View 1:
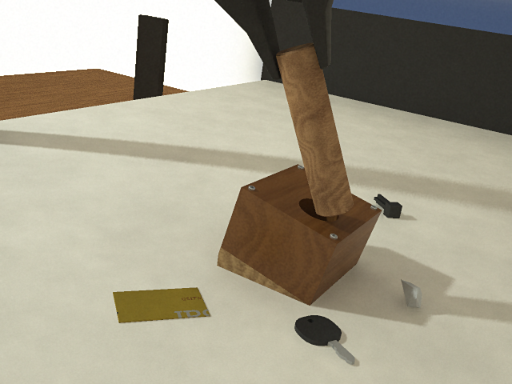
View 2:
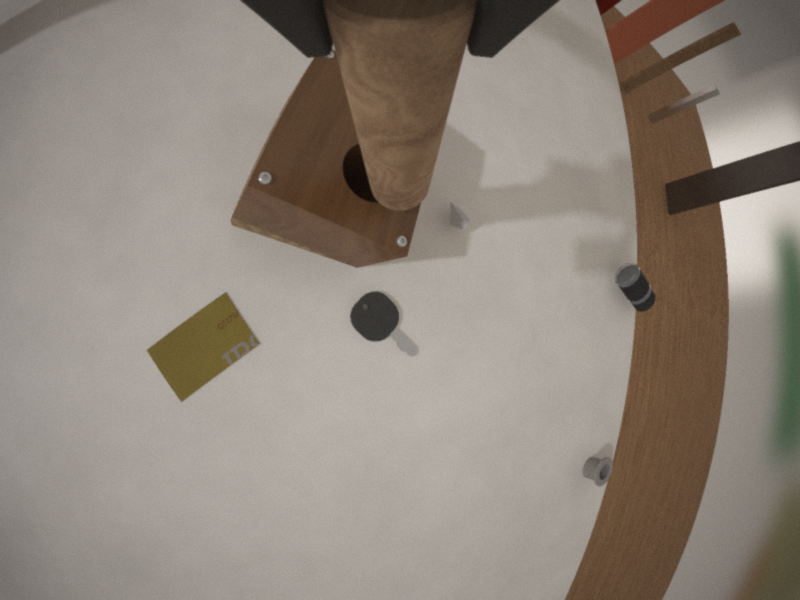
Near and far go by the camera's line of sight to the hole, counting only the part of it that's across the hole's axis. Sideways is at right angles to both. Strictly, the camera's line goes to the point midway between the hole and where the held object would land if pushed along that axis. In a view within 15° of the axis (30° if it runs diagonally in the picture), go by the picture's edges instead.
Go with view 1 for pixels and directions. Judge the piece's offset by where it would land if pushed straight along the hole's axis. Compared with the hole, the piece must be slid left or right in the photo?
Left
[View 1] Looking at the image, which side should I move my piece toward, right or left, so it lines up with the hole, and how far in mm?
Left, 10.3 mm
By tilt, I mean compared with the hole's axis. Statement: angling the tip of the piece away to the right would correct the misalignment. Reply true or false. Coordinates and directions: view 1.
false
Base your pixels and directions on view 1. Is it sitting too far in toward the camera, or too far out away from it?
Too far in toward the camera
